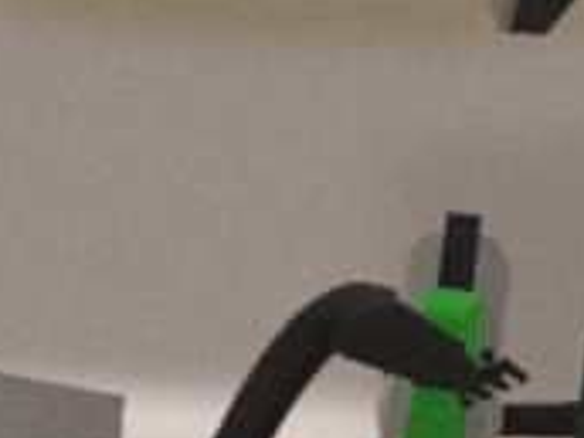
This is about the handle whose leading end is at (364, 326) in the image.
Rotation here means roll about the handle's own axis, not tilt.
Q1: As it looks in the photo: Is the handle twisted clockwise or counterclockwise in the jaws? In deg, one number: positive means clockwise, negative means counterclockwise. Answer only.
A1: -31.2
